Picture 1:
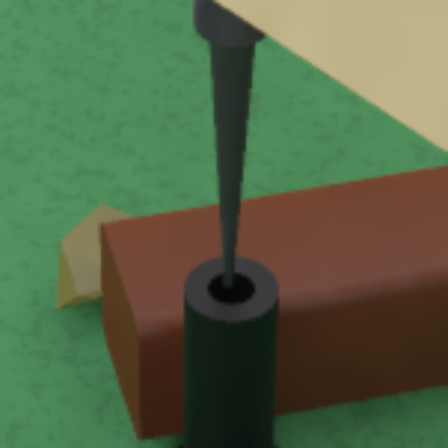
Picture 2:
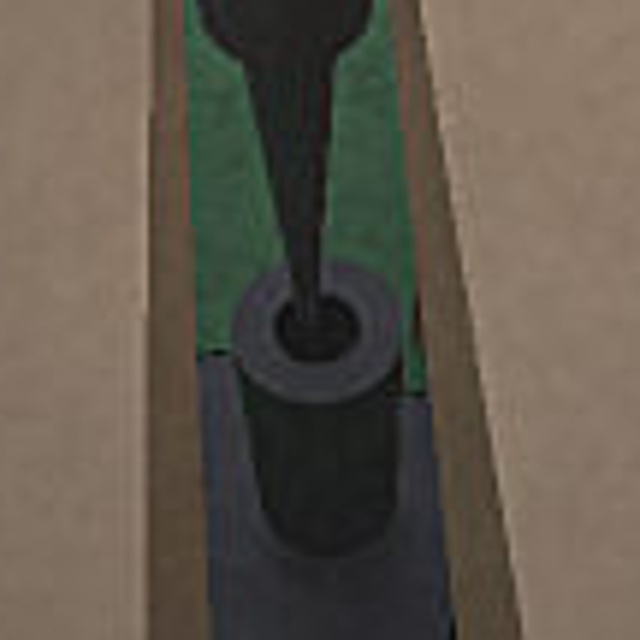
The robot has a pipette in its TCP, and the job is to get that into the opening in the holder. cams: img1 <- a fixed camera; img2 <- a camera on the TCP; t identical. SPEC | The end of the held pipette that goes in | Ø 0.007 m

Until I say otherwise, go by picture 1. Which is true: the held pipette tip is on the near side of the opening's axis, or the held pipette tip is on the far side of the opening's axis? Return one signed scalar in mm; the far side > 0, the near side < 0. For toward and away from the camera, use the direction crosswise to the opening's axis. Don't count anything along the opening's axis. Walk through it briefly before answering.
Picture 1: lower end at [228, 284], opening at [231, 288]
Picture 2: lower end at [308, 319], opening at [317, 327]
Let g be the gap along the axis, d the offset away from picture 1's camera, and s the offset to the right in picture 1
s ≈ -0.5 mm
In picture 1 it looks 0.7 mm out along the axis: 0.73 g + 0.69 d = 0.7
In picture 2 it looks -0.7 mm across the axis (right is positive): 0.92 d + 0.38 s = -0.7
Solving: g = 1.5 mm, d = -0.6 mm
=> -0.6
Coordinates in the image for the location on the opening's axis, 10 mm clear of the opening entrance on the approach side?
[232, 241]
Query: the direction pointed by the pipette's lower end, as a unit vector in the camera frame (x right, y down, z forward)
[0.04, 0.74, 0.67]
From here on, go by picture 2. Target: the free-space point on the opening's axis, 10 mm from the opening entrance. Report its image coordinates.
[314, 281]
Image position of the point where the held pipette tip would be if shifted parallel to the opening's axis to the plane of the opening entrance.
[308, 326]
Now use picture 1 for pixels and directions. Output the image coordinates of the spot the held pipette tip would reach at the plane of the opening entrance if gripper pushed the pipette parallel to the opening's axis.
[228, 290]
